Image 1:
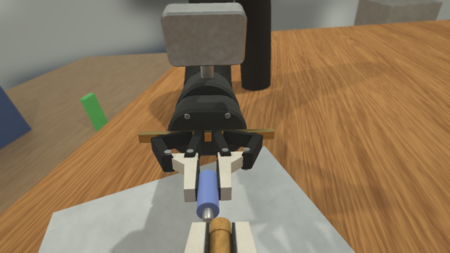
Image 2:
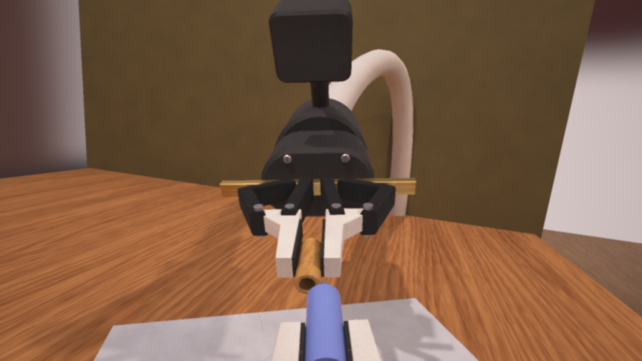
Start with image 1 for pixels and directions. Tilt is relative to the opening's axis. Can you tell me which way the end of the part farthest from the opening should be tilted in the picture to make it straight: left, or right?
Right
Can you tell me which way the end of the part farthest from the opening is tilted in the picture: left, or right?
Left
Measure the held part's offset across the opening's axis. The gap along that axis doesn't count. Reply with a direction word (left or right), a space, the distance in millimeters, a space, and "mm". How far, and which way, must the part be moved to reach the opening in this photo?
right 5.8 mm
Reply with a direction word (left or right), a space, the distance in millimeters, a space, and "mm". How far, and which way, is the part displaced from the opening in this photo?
left 5.8 mm
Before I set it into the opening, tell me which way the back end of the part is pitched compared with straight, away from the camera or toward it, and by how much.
Toward the camera by 2°
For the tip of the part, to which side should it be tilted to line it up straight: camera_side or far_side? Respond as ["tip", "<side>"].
["tip", "camera_side"]
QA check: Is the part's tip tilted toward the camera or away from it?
The tip is tilted 2° away from the camera.
